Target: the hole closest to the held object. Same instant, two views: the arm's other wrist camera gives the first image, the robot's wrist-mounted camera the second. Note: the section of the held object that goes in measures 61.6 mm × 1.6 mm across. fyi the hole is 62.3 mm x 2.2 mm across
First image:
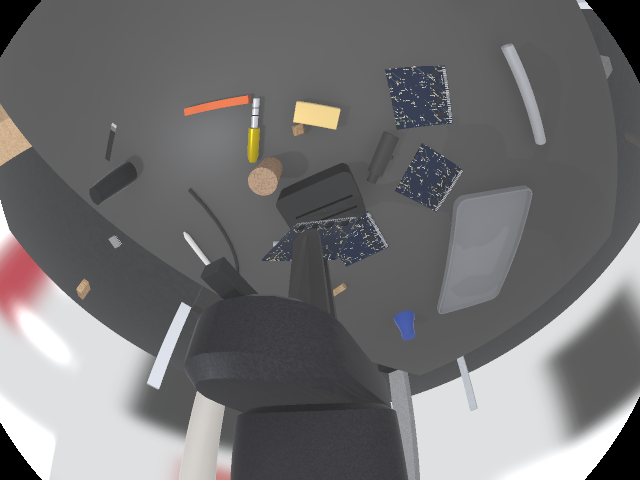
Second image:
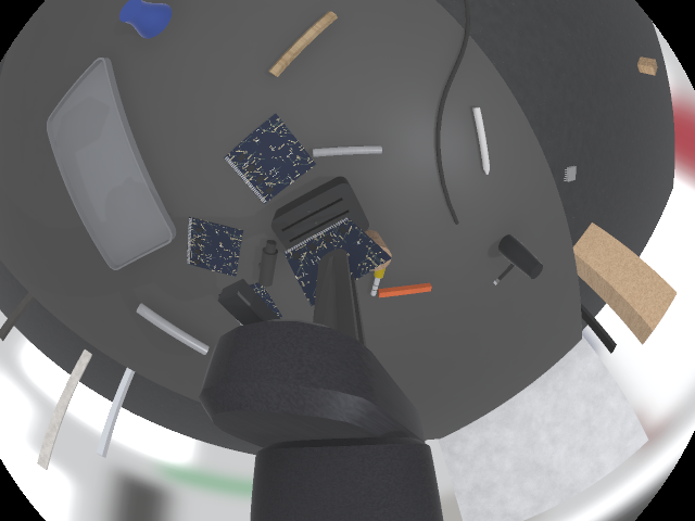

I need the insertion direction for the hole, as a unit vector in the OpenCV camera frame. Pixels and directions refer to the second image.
[-0.11, -0.54, 0.84]
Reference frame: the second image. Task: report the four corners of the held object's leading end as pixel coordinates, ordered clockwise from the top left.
[284, 251], [346, 217], [346, 218], [285, 252]
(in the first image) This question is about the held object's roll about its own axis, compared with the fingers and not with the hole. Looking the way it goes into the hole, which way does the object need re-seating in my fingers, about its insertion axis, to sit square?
Counterclockwise
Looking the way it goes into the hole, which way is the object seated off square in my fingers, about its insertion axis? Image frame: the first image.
Clockwise
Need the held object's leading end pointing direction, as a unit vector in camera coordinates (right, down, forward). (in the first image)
[0.38, -0.50, 0.78]
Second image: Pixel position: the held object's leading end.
[316, 234]
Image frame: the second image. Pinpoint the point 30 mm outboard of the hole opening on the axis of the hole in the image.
[319, 241]
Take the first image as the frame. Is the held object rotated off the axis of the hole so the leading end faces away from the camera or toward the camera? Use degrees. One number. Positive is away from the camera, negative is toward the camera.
5
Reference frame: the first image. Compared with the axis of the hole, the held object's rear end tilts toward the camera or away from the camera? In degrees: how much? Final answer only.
toward, 5 degrees
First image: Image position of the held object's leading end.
[325, 220]
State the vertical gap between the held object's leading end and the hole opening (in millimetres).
21 mm
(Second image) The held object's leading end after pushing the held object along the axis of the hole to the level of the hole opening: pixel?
[315, 224]
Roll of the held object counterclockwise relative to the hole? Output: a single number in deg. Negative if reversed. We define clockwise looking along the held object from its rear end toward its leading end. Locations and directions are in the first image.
-8
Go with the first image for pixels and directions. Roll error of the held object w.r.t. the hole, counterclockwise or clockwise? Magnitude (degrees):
clockwise, 8 degrees
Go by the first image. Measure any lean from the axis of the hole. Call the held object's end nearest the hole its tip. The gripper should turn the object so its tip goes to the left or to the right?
So the tip goes to the left.
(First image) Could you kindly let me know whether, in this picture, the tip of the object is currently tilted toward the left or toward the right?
The tip is tilted toward the right.
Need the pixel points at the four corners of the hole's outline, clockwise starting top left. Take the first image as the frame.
[295, 217], [351, 194], [352, 196], [296, 219]
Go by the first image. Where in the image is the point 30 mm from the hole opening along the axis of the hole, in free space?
[323, 223]
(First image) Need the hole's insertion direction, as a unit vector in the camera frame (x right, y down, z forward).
[0.04, -0.60, 0.80]
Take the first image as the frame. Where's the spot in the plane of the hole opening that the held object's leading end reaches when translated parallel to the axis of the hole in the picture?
[325, 209]
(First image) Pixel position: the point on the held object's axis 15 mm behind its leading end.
[320, 228]
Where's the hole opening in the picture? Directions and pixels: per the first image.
[323, 207]
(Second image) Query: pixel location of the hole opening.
[318, 226]
